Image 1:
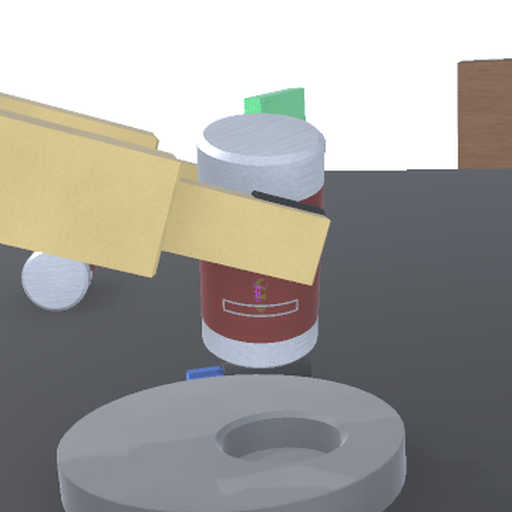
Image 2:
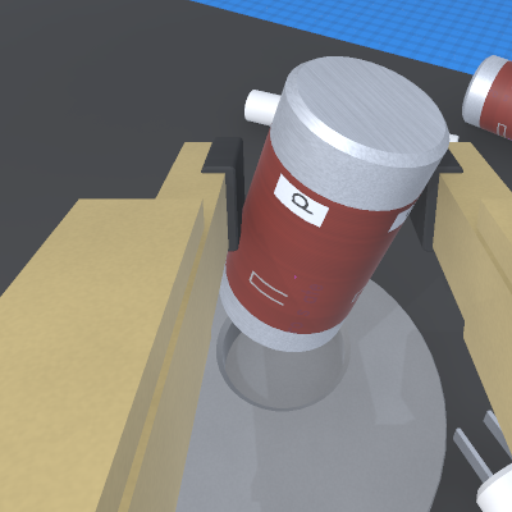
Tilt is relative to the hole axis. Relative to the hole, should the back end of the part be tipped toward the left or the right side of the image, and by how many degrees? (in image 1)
Toward the left side, 3 degrees

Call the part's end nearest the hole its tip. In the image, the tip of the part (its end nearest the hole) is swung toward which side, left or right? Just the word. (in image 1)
left

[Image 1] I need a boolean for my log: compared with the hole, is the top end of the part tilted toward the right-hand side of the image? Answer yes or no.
yes

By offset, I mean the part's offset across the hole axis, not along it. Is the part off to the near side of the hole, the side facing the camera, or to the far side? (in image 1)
near

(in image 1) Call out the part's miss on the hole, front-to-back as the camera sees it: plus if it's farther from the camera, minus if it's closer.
-1 mm

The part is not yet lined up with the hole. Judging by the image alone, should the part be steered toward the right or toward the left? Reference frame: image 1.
Toward the right

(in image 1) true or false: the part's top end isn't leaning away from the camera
true
